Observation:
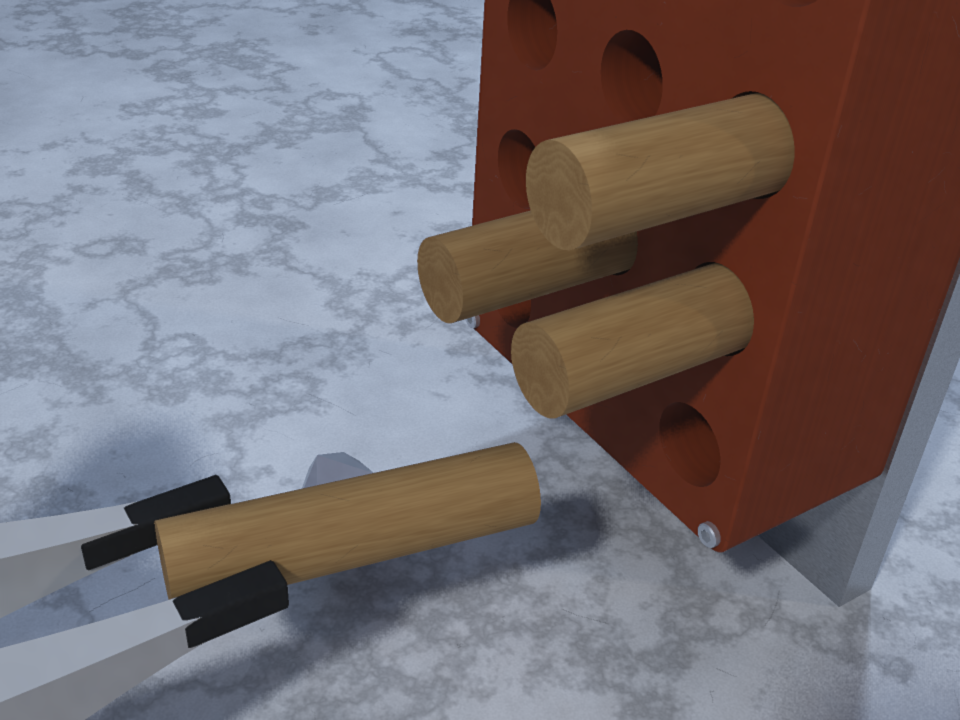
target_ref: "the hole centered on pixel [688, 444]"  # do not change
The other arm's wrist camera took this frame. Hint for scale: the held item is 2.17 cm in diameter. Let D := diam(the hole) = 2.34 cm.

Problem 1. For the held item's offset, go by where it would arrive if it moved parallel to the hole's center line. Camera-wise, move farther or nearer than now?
Nearer
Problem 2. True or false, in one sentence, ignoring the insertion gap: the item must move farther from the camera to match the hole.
False, it must not move farther from the camera.
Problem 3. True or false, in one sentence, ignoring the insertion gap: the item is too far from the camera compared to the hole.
True, it is too far from the camera.
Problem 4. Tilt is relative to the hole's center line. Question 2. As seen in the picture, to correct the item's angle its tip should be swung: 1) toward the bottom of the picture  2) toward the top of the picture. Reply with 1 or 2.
2
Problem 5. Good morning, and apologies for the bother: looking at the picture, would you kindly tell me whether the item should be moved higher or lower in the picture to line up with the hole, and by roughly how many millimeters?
Lower, by 7.0 mm
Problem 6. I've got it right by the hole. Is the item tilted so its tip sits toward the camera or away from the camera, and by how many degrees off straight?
Tip toward the camera, 6°
